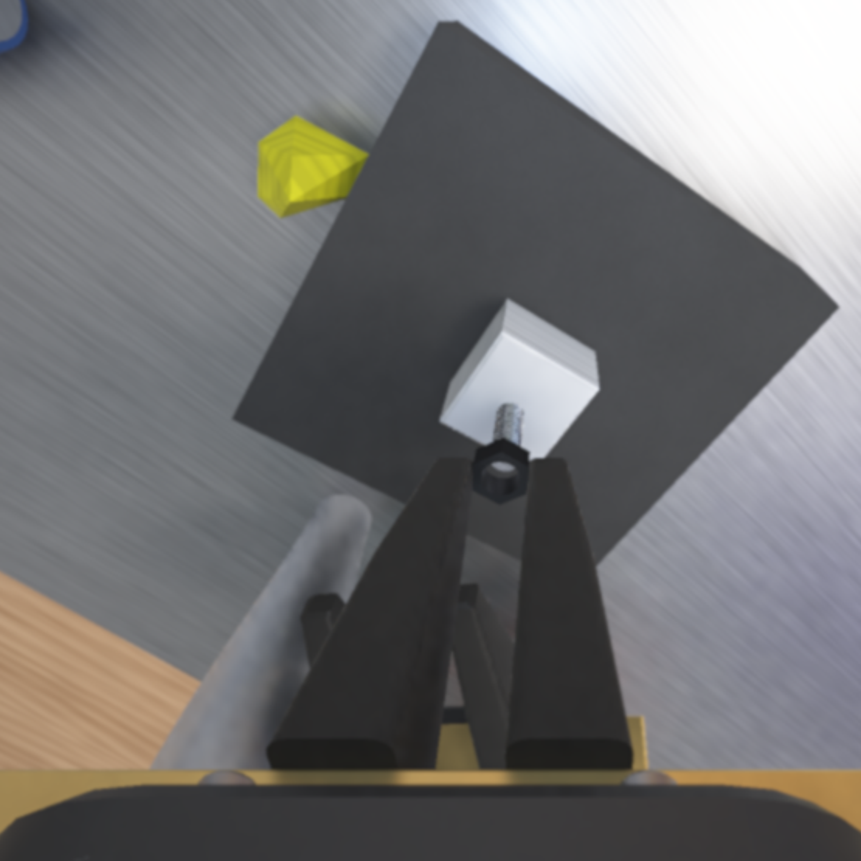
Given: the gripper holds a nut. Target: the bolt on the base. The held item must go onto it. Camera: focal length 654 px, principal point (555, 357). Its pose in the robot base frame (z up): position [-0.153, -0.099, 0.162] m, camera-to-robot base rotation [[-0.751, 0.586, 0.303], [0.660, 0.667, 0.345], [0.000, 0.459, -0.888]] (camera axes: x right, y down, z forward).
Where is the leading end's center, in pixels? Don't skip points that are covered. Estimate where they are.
(502, 462)
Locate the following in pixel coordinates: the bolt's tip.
(505, 459)
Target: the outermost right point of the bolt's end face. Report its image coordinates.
(520, 460)
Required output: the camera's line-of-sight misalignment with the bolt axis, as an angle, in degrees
36
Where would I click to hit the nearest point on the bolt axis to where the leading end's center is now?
(503, 474)
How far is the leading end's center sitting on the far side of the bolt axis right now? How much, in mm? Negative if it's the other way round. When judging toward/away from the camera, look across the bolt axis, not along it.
-2.7
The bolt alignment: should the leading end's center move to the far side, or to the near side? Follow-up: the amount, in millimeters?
2.7 mm to the far side
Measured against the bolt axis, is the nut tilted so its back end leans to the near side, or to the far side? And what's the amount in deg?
2 degrees to the near side
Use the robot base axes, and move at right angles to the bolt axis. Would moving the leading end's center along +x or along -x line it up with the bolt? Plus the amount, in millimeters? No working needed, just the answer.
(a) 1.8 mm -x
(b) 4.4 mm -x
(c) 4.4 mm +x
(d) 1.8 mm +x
d
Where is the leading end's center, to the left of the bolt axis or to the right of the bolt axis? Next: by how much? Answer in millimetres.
0.3 mm left
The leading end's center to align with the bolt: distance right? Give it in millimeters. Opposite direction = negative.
0.3
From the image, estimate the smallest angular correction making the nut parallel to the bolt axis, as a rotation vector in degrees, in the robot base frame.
[-2, 1, 0]
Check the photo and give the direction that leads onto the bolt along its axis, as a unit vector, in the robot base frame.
[0.00, 0.00, -1.00]
